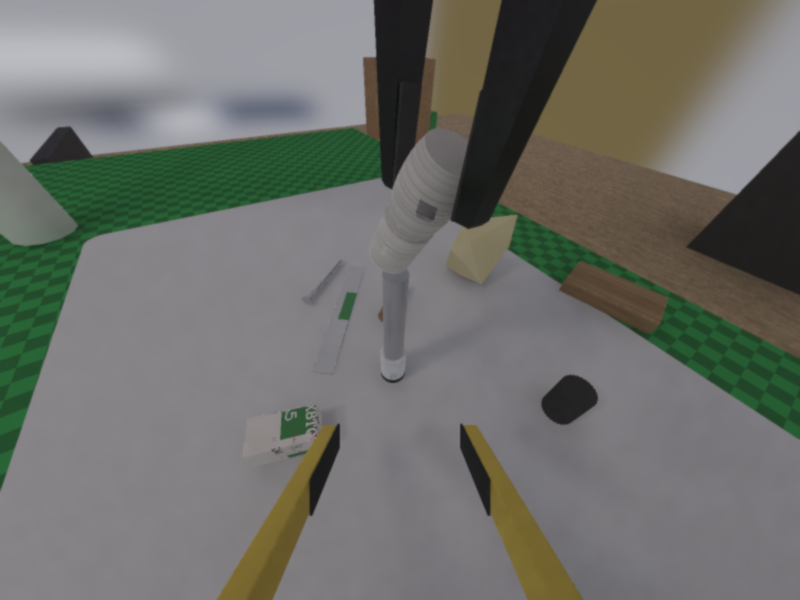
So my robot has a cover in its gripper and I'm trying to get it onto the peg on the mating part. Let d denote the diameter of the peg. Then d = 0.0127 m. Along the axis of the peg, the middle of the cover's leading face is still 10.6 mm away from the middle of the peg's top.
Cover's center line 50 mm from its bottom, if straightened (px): (391, 117)
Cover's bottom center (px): (390, 253)
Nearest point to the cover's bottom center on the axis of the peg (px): (396, 255)
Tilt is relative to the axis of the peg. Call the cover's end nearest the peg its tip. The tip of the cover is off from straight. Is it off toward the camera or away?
away
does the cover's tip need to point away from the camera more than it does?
no
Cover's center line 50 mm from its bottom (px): (447, 161)
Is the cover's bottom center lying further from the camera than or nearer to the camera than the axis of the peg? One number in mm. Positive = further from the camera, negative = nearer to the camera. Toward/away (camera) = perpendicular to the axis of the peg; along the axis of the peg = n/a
1
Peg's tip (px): (395, 273)
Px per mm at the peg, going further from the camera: 1.4
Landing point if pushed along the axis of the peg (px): (390, 272)
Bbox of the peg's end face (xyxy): [382, 265, 409, 282]
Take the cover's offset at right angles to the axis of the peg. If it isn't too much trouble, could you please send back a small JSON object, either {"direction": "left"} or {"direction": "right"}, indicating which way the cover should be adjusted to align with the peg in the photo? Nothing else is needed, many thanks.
{"direction": "right"}
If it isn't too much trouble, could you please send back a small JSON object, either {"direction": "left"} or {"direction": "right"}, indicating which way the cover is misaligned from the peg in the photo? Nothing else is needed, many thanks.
{"direction": "left"}
